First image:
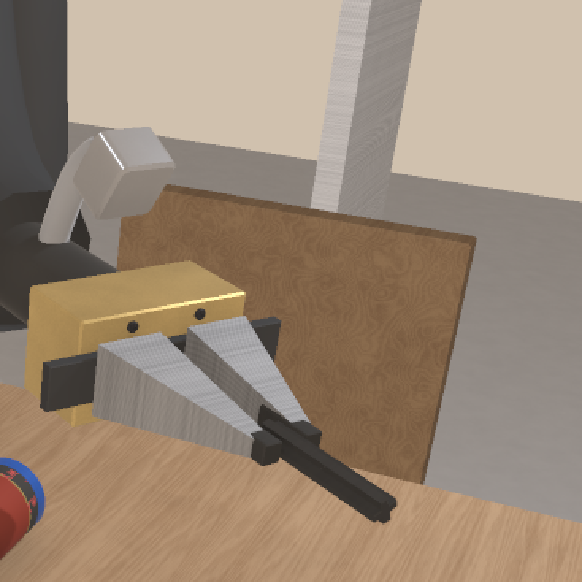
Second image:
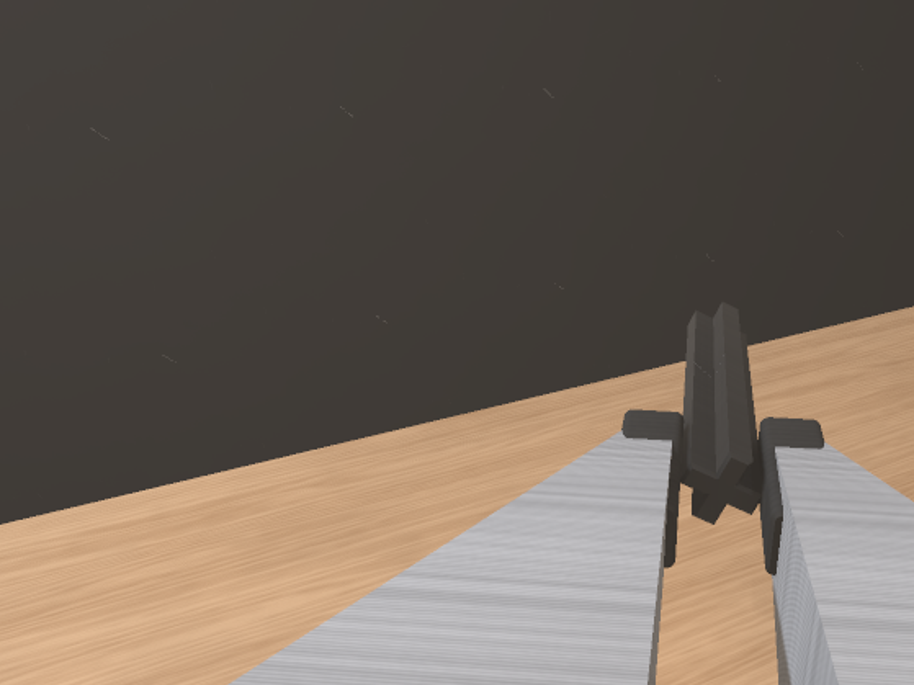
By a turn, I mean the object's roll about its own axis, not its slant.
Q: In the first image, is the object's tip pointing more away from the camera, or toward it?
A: toward

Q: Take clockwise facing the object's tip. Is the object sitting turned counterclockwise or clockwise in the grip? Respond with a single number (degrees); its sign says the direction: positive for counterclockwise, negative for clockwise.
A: 24

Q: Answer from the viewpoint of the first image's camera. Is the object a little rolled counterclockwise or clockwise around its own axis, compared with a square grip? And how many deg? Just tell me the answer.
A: counterclockwise, 24°
